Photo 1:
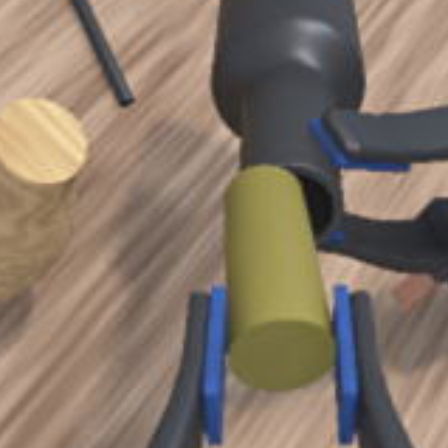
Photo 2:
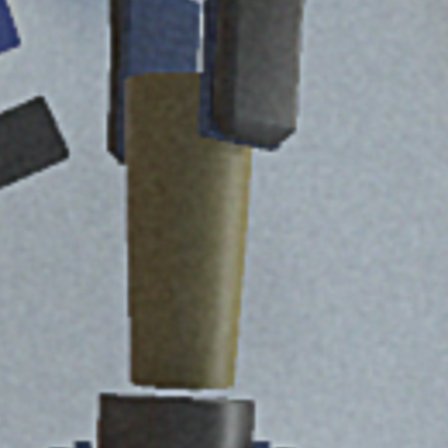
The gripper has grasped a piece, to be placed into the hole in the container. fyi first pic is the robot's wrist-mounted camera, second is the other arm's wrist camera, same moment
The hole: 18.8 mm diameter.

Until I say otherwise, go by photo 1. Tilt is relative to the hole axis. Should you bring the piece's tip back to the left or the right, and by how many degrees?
The right, 5°
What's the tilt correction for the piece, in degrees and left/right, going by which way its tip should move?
5° right
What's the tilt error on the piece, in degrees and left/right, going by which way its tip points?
5° left
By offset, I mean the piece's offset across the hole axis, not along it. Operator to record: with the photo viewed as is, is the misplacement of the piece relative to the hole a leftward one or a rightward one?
Leftward
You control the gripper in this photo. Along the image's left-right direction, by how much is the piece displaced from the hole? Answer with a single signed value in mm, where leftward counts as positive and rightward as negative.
+6 mm
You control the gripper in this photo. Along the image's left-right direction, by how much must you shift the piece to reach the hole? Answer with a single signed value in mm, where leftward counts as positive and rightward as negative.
-6 mm
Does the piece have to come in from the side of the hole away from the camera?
No
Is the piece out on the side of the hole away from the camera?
No
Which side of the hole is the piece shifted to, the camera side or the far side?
The camera side, 5 mm.
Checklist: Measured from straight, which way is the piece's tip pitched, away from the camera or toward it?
The tip is pitched 5° toward the camera.
